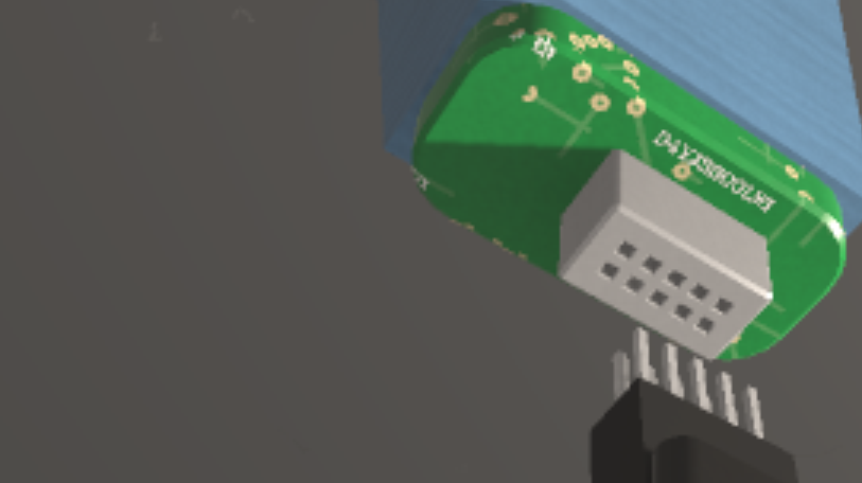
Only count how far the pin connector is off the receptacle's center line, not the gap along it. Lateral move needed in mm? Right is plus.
-1 mm
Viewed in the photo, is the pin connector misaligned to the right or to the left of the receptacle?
Right
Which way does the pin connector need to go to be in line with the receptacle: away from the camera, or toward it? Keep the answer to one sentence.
It needs to go away from the camera.
